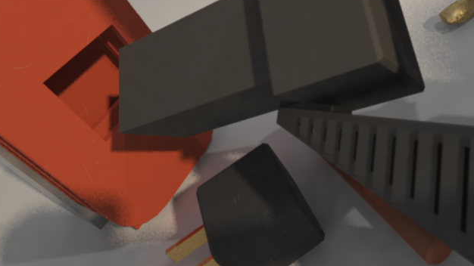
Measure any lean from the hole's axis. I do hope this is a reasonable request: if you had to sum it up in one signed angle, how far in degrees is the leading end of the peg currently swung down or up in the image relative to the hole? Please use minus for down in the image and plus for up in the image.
-19.7°
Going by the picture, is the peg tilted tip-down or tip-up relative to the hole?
tip-down
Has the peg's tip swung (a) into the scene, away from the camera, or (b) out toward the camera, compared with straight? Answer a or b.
b
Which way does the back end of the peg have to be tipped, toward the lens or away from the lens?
Toward the lens
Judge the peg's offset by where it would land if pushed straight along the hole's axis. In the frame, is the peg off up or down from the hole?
down
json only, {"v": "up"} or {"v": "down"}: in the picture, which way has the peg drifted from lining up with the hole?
{"v": "down"}
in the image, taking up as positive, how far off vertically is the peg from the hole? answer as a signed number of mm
-3.0 mm
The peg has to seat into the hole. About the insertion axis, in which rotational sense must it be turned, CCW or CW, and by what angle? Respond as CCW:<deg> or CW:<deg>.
CW:35.8
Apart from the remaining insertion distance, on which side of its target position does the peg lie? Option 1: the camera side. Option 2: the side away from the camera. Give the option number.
2
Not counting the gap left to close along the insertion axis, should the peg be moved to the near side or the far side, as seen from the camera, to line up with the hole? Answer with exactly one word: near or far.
near
